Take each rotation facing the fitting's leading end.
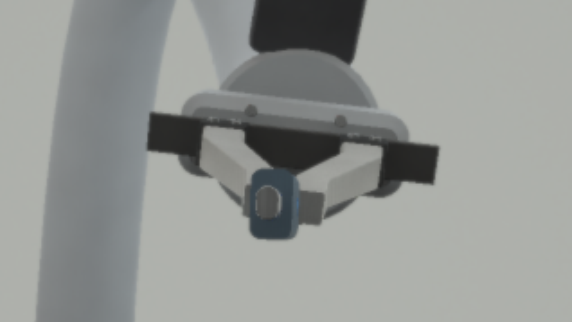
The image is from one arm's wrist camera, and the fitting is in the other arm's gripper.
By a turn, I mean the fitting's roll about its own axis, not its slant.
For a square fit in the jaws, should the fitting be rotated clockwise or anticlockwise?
Clockwise
